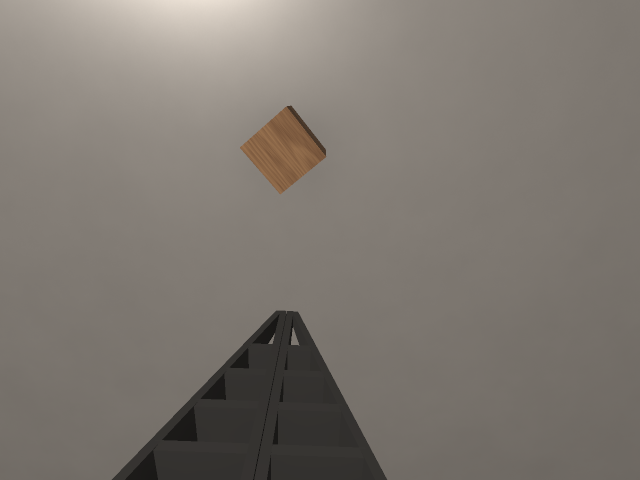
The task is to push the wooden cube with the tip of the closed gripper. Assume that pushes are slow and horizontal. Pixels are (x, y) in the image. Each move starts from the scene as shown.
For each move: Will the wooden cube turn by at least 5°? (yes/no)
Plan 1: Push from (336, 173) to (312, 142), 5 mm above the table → yes
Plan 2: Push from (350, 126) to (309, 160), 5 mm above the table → yes
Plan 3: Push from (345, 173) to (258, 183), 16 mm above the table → yes
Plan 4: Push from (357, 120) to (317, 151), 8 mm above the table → yes
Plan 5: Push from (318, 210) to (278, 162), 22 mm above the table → yes
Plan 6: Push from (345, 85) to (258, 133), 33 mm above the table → yes
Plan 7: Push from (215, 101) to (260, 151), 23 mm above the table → yes
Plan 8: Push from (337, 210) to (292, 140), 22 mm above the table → yes
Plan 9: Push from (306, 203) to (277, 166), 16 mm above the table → yes
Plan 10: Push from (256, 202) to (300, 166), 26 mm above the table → yes
